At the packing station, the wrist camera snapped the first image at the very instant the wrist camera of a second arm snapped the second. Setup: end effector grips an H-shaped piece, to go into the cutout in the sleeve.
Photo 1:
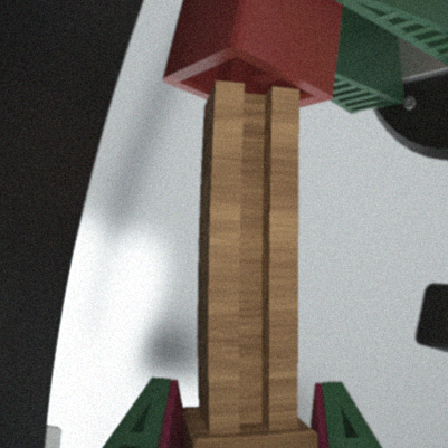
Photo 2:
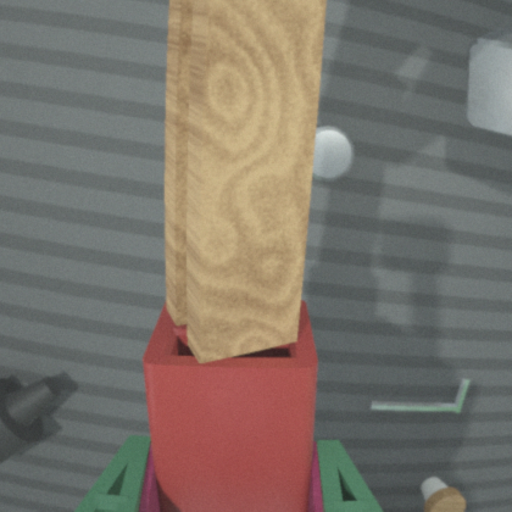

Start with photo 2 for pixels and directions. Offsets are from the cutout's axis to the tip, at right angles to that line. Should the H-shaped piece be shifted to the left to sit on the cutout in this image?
No
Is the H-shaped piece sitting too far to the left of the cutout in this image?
Yes
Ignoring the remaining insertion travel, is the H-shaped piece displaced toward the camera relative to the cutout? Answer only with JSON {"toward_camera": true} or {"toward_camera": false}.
{"toward_camera": true}
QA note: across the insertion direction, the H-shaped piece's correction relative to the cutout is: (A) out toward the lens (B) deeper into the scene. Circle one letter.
B
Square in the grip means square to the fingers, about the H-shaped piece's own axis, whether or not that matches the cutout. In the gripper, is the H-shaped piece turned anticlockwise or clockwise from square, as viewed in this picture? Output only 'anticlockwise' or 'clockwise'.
clockwise
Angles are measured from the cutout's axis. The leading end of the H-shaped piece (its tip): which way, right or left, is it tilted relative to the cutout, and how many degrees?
Left, 2°
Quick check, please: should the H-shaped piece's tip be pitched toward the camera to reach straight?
Yes
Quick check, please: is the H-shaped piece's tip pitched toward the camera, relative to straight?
No
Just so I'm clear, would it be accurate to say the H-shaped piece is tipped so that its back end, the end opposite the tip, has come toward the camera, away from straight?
Yes
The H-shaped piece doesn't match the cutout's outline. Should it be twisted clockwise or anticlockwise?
clockwise
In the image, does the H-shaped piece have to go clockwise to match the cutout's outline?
Yes.
